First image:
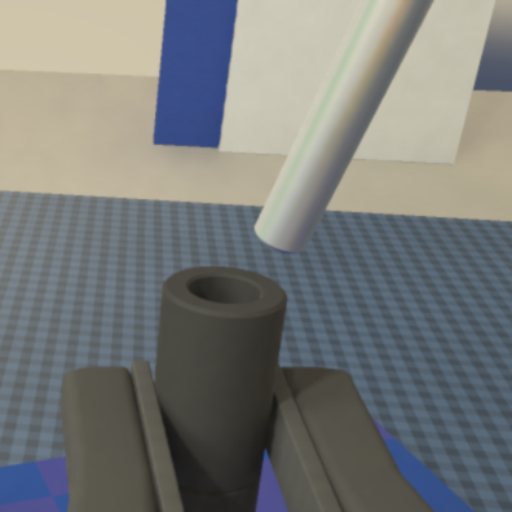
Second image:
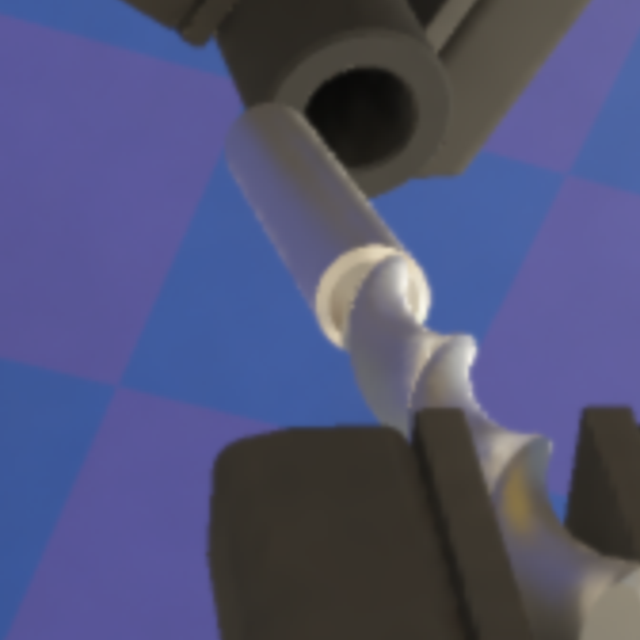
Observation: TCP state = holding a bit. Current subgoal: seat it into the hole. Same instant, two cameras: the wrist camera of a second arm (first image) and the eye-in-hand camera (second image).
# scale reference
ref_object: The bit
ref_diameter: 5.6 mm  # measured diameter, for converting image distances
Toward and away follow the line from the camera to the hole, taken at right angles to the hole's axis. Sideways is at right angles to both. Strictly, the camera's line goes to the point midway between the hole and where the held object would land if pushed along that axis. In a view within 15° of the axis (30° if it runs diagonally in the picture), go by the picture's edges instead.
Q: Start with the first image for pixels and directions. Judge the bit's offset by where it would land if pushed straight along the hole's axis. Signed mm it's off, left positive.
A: -4.7 mm
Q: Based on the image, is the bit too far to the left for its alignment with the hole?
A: No
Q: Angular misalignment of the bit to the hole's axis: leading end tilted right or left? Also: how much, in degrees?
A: 16 degrees left
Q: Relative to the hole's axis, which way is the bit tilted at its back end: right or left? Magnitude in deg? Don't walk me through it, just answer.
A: 16 degrees right
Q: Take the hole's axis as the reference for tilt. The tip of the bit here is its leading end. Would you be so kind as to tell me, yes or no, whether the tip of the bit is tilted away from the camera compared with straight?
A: Yes
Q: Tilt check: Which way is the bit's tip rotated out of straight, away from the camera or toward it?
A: The tip is rotated 7° away from the camera.
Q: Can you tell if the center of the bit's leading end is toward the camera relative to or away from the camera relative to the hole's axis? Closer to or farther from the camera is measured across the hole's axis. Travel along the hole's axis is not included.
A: away
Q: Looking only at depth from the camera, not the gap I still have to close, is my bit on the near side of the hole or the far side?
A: It's on the far side.
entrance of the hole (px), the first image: [224, 288]
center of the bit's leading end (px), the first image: [278, 241]
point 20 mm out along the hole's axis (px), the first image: [247, 93]
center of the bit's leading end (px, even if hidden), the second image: [267, 145]
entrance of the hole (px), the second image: [358, 119]
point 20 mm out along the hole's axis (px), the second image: [443, 285]
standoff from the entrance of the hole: 3.9 mm
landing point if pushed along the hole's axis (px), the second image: [254, 115]
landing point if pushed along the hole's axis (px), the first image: [273, 275]
